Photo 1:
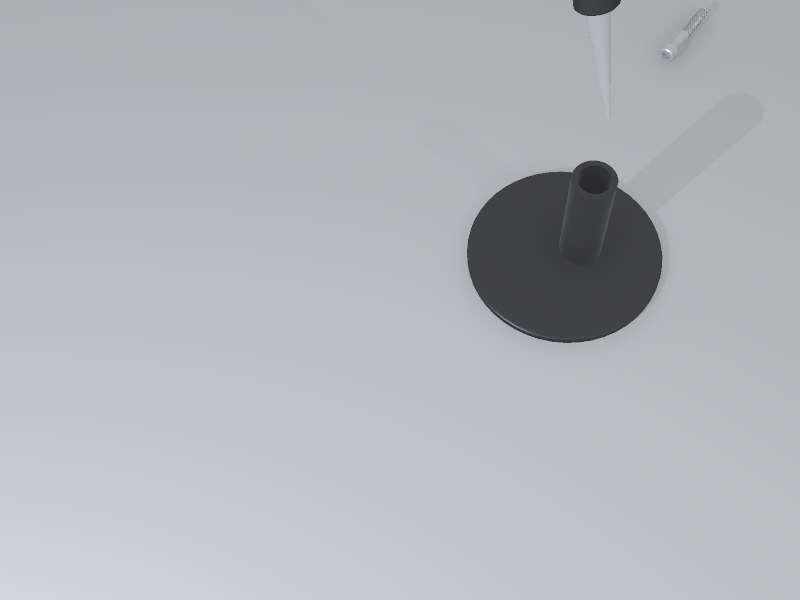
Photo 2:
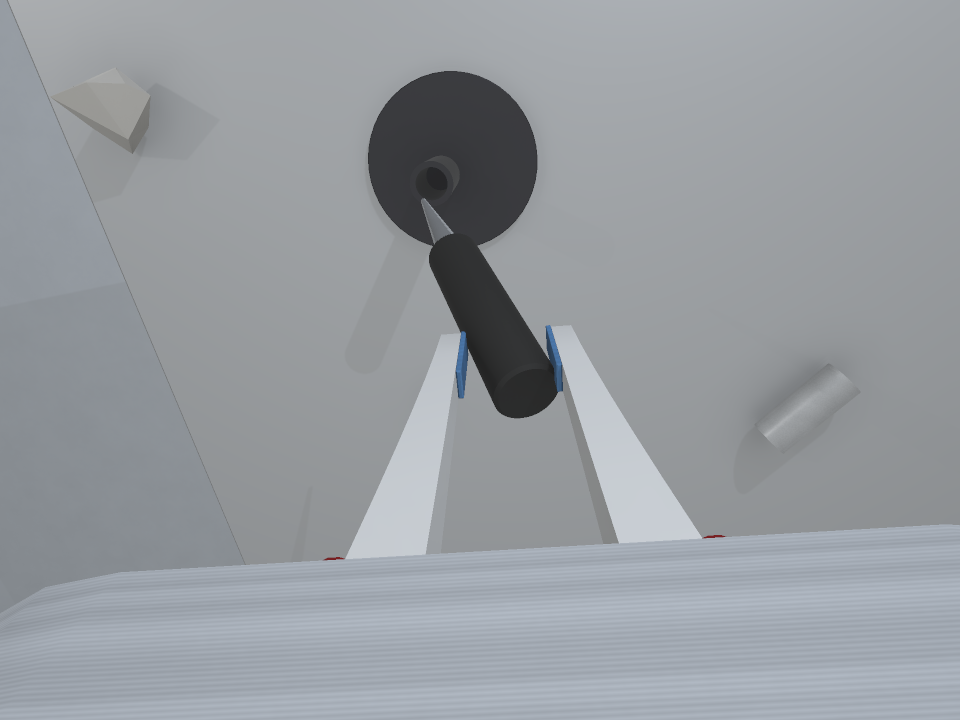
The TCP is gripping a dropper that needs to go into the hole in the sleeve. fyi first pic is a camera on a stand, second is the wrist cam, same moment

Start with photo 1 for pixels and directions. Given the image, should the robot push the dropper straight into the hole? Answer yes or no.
No. Swing the dropper's back end 15° right and 19° closer to the camera, pivoting on its leading end. Move the dropper 3.3 mm closer to the camera. Then push it straight in.
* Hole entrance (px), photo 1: (594, 179)
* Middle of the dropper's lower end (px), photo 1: (608, 117)
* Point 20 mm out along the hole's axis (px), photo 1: (600, 154)
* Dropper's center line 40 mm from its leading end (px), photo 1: (599, 31)
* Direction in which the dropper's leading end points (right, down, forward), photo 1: [0.22, 0.74, 0.64]
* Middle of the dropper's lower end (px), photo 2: (423, 200)
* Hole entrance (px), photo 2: (431, 183)
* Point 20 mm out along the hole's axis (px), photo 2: (427, 187)
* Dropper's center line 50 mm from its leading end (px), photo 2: (452, 254)
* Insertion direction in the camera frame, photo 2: [0.01, -0.35, 0.94]
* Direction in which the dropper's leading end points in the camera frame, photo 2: [-0.29, -0.58, 0.76]
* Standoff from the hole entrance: 42.6 mm
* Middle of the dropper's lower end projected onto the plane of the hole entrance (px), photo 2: (432, 190)
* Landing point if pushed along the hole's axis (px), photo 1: (595, 173)
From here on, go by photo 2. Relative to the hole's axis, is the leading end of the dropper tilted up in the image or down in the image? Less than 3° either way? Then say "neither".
Up
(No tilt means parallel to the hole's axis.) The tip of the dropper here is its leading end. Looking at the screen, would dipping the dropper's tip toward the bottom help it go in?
Yes
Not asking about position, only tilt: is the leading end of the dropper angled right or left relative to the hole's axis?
Left
